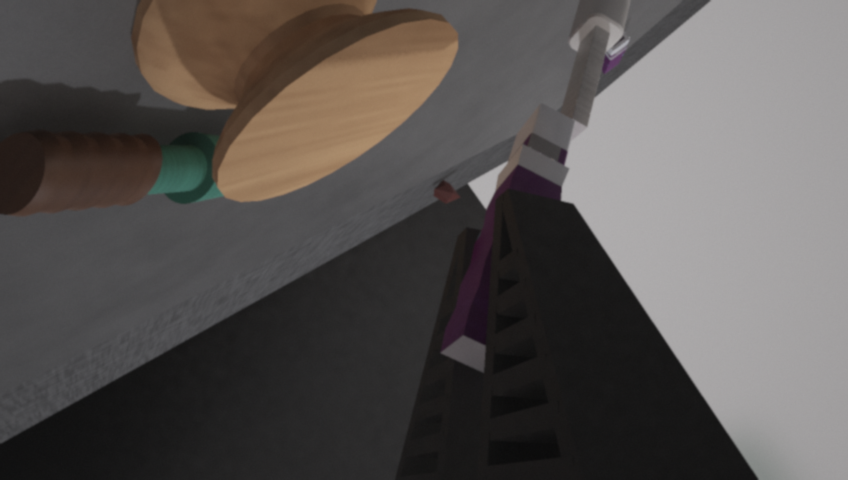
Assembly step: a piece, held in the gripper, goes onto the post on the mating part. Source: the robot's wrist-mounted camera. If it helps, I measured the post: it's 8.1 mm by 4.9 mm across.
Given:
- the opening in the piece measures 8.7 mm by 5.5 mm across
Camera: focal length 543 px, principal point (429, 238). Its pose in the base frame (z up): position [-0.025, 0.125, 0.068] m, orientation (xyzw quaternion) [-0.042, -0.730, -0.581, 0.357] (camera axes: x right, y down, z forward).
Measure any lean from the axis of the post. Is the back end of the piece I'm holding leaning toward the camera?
Yes.

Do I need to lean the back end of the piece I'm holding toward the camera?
No.
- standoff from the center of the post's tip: 3 mm

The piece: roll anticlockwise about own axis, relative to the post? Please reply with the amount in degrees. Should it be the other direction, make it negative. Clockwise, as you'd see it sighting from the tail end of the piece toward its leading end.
+4

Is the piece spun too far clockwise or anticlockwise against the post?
anticlockwise

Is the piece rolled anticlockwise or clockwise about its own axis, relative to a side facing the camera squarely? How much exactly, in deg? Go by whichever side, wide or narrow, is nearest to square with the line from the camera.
clockwise, 18°
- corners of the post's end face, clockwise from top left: (554, 134), (571, 118), (587, 127), (569, 142)
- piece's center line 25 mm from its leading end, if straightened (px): (522, 208)

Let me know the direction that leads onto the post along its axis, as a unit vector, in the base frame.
[-0.84, 0.00, -0.55]
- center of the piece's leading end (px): (545, 127)

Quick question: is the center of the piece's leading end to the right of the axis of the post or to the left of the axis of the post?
left

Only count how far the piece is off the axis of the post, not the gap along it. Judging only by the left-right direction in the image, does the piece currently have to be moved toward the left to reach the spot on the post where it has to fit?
No
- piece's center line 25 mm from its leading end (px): (523, 201)

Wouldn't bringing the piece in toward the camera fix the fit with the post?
No

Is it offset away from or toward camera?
Toward
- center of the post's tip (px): (570, 130)
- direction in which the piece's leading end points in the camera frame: [0.31, -0.79, 0.53]

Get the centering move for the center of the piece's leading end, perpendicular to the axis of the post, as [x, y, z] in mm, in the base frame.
[-3.8, 0.1, 5.9]

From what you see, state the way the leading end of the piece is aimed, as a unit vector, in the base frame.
[-0.86, 0.10, -0.50]
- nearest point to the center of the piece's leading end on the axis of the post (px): (568, 140)
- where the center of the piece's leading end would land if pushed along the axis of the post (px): (548, 118)
